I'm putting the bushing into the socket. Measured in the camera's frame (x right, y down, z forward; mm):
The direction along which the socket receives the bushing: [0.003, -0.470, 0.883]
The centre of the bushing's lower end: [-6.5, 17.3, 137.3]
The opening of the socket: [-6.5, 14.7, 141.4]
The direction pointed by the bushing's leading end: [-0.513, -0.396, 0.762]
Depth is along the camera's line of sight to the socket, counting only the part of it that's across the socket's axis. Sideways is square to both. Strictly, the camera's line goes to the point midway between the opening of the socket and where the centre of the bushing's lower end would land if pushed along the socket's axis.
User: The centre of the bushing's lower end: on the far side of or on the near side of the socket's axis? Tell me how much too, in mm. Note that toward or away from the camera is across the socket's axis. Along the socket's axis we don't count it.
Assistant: 0.4 mm to the far side
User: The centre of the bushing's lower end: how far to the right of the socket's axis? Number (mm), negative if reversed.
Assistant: 0.1
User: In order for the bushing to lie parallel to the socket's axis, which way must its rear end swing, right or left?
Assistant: Left
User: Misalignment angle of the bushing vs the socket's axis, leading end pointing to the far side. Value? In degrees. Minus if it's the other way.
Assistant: 4
